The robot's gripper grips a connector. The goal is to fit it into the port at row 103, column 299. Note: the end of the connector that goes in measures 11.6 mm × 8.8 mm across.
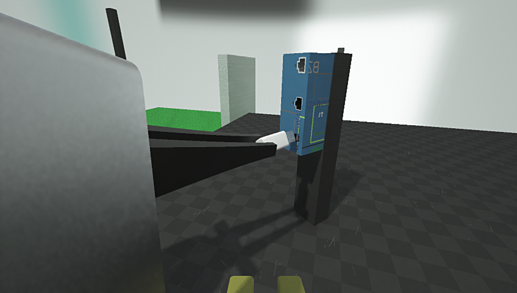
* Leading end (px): (292, 136)
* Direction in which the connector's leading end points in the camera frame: [0.71, -0.24, 0.66]
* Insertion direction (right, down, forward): [0.82, -0.19, 0.53]
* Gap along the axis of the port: 6.2 mm
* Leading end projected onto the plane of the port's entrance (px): (296, 135)
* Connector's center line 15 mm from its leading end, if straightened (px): (281, 138)
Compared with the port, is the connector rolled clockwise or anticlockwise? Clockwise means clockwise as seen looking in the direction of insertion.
Anticlockwise
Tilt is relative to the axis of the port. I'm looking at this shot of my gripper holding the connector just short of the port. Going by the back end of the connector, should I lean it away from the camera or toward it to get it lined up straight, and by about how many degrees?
Away from the camera, 10°
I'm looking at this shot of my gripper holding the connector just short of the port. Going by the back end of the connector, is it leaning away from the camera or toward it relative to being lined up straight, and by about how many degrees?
Toward the camera, 10°
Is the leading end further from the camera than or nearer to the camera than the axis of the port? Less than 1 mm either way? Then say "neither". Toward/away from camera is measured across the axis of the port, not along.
Further
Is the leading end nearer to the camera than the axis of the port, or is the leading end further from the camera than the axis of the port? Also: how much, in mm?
Further, 11.5 mm
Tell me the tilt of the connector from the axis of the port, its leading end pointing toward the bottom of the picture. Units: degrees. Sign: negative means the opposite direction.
-3
